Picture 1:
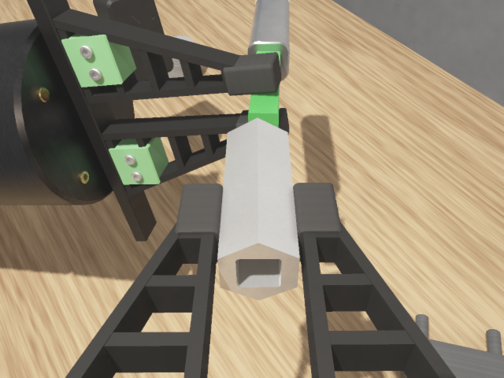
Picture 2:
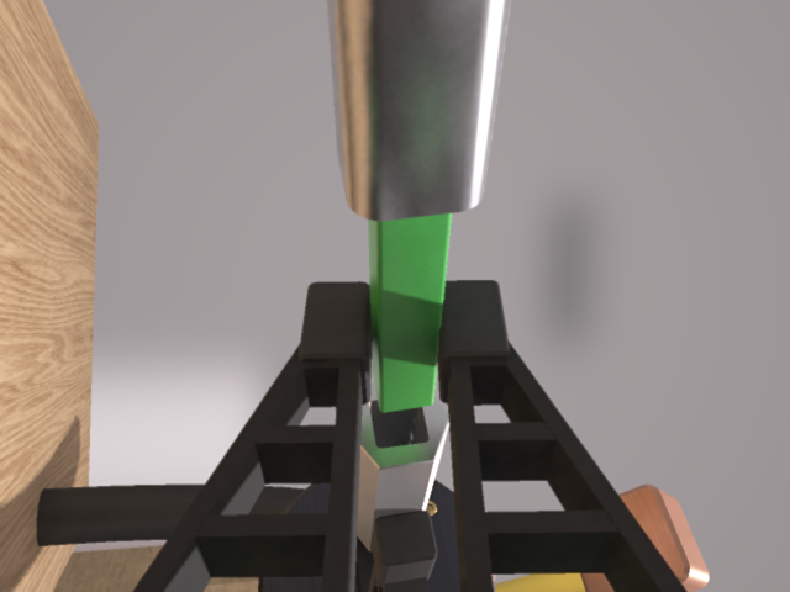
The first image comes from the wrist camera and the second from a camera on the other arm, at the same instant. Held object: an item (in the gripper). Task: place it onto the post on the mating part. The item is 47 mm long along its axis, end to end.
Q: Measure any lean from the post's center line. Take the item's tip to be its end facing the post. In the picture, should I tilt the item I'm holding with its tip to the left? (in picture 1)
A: No
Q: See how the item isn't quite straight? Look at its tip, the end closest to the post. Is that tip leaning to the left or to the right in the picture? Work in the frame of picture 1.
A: Left
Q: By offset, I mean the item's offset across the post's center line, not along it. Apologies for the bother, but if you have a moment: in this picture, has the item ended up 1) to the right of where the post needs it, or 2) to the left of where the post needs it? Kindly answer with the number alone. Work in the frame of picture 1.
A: 2
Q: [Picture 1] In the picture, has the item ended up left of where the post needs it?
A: Yes
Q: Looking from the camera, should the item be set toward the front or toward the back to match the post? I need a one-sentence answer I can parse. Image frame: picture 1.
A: It should be set toward the front.
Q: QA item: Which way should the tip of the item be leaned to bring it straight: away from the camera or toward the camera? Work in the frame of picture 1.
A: The tip should be leaned 2° away from the camera.
